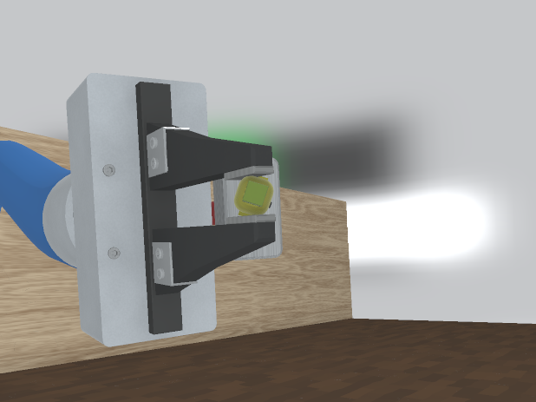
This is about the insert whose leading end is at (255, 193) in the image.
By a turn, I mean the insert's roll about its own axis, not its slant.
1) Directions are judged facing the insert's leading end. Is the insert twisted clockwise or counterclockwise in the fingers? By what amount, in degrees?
21° clockwise
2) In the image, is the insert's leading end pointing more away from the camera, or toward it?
Toward
